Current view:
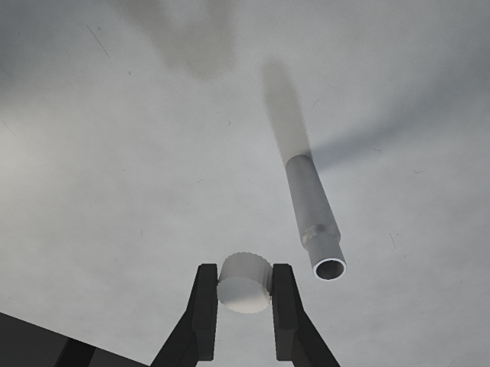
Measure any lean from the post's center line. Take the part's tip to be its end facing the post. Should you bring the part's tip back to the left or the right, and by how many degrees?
The left, 9.6°

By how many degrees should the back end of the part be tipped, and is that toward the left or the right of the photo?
9.6°, toward the right.

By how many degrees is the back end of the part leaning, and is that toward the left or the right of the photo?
9.6°, toward the left.

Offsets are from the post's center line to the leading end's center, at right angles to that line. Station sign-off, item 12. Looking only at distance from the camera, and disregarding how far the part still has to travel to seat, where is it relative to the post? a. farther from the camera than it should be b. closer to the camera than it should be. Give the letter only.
b

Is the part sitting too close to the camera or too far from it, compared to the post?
Too close

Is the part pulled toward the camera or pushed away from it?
pulled

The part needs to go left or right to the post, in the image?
Right
